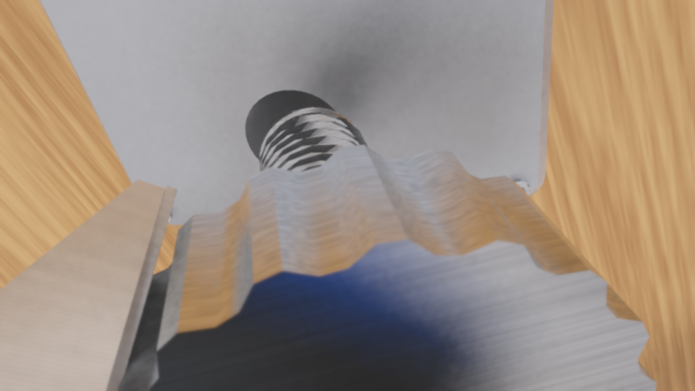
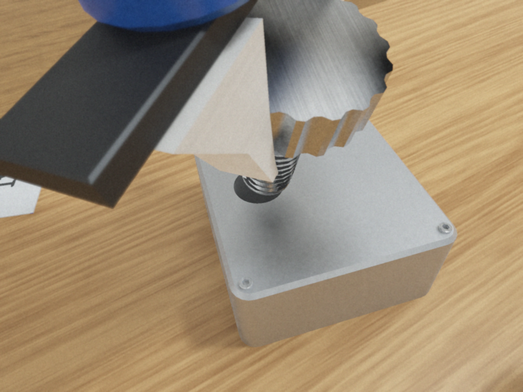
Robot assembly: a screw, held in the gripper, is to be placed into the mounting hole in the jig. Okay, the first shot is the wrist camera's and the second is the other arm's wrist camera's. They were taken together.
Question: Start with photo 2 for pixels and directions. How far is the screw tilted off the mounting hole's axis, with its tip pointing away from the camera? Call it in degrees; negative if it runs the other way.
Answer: 16
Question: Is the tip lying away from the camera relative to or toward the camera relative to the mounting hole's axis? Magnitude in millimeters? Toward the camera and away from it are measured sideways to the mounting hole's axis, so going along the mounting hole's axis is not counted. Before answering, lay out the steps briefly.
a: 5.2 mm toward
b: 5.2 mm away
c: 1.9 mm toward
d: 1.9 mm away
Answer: Photo 2: tip at [266, 174], mounting hole at [258, 184]
Photo 1: tip at [312, 155], mounting hole at [295, 136]
Let g be the gap along the axis, d the offset away from photo 2's camera, and s the offset to the right in photo 2
s ≈ 3.3 mm
In photo 2 it looks 4.0 mm out along the axis: 0.7 g + 0.71 d - 0.01 s = 4.0
In photo 1 it looks 4.1 mm across the axis (right is positive): -0.96 d - 0.27 s = 4.1
Solving: g = 11.0 mm, d = -5.2 mm
Final answer: a
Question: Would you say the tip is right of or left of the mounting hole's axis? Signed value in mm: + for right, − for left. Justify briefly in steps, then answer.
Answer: Tip at [266, 174], mounting hole at [258, 184]
Gap along the axis ≈ 10.9 mm
Pushed straight in, it lands at [267, 193]
Its miss has a component of 8.0 px right
Scale that way ≈ 2.43 px/mm
Offset = 8.0 / 2.43 = 3.3 mm
Final answer: 3.3
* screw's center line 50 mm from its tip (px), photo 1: [365, 357]
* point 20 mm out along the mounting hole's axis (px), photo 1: [274, 196]
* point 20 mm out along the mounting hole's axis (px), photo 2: [256, 147]
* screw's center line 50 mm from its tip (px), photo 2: [290, 81]
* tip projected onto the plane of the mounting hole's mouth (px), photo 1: [321, 125]
